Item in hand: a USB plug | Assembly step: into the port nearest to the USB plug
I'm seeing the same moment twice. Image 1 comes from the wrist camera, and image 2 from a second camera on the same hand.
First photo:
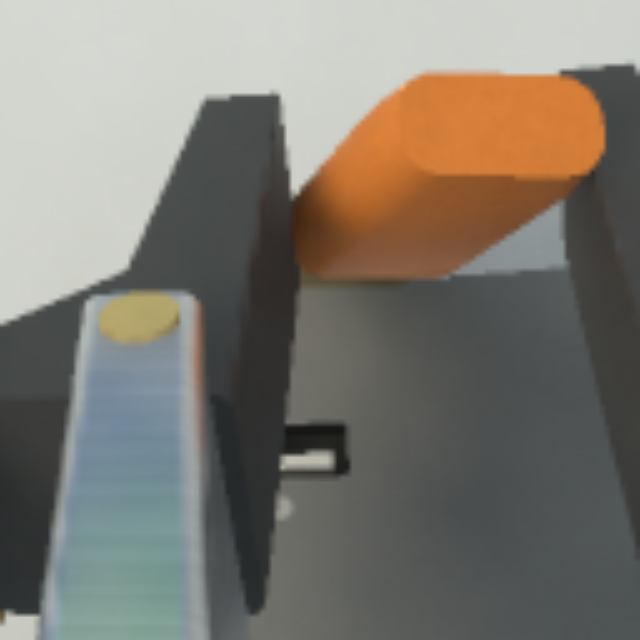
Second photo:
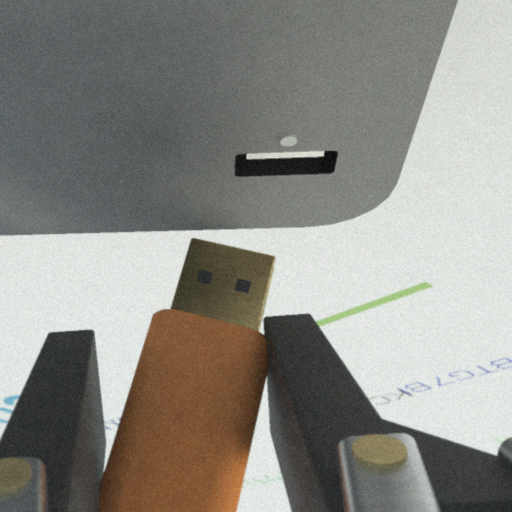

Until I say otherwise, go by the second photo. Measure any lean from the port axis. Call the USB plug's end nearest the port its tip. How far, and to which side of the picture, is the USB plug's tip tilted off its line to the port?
16.2° to the right
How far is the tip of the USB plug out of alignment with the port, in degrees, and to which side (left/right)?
16.2 degrees, right
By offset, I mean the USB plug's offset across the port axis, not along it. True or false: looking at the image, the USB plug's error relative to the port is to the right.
False
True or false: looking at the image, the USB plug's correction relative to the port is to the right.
True
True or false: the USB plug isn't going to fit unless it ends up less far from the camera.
True
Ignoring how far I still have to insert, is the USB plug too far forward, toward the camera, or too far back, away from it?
It's too far back.
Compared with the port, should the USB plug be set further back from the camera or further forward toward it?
Further forward
